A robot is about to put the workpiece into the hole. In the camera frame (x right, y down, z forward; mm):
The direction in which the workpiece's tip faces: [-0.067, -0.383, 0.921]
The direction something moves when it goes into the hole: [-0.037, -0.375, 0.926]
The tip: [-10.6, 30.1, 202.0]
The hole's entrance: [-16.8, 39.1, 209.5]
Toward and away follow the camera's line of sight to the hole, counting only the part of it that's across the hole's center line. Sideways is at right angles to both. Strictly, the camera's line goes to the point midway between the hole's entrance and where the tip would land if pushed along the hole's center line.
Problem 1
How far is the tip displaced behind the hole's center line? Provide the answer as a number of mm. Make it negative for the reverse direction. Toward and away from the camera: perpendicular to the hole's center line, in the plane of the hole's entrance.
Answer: -12
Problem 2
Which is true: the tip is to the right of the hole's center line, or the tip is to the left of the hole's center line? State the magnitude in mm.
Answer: 5 mm right
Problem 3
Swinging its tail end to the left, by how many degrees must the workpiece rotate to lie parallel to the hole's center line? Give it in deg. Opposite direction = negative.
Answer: 2
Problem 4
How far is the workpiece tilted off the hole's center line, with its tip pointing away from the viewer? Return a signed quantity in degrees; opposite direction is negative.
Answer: 0
